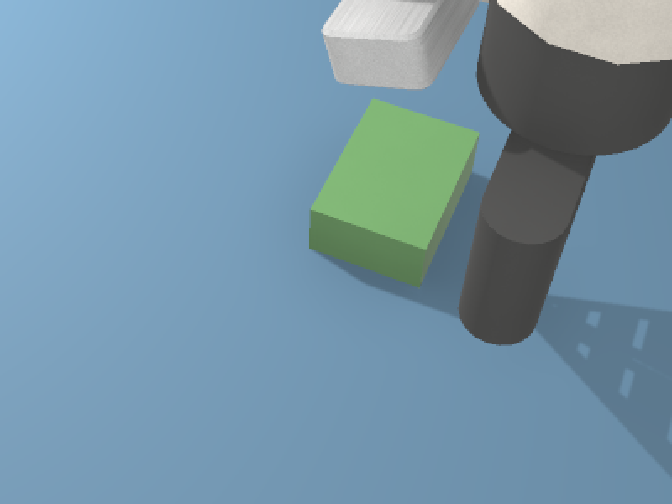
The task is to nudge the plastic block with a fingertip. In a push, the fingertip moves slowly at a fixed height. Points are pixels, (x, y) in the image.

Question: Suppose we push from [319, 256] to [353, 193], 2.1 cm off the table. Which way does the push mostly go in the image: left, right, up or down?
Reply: up

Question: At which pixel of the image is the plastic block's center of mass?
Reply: [395, 189]

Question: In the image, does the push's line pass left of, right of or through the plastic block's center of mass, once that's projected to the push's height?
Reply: Left of it

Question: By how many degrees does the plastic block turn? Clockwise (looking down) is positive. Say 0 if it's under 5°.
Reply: 12
